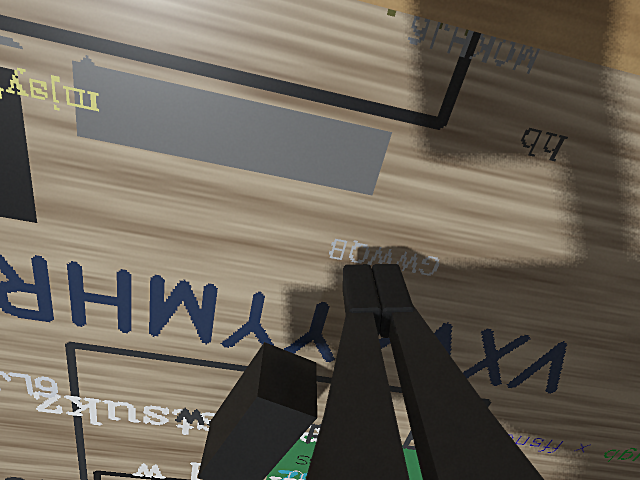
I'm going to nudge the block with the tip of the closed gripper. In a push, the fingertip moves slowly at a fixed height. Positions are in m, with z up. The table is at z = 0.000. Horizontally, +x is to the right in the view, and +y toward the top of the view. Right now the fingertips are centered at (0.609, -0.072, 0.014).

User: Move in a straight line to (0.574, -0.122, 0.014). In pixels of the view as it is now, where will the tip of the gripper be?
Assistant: (258, 398)

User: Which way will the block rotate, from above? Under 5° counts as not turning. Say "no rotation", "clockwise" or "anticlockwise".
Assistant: anticlockwise
